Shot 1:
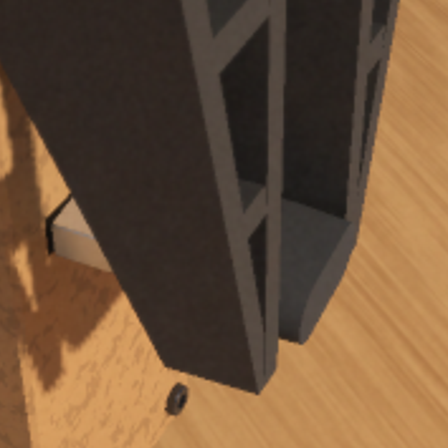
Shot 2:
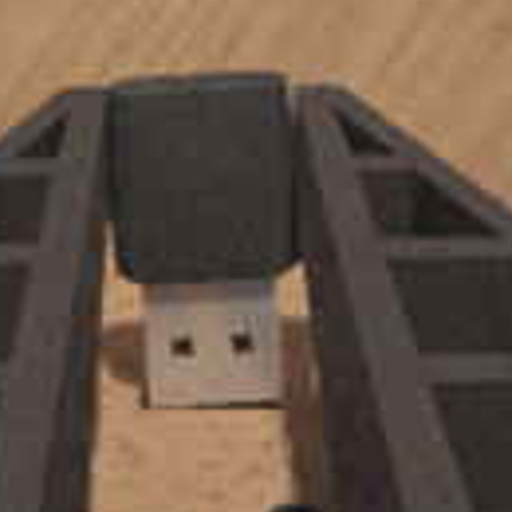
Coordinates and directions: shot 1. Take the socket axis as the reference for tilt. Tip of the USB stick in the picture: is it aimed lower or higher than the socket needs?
lower
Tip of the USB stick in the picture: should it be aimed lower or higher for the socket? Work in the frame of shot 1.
higher
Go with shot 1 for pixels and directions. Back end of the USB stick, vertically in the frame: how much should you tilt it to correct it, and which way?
2°, down
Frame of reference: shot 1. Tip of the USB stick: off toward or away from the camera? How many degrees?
Toward, 2°
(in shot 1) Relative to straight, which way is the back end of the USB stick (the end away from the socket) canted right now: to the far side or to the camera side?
Far side
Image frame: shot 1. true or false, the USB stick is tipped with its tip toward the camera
true
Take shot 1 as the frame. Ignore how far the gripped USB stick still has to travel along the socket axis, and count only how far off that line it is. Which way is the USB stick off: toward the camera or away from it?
Toward the camera, 1 mm.
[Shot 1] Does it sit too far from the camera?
No.
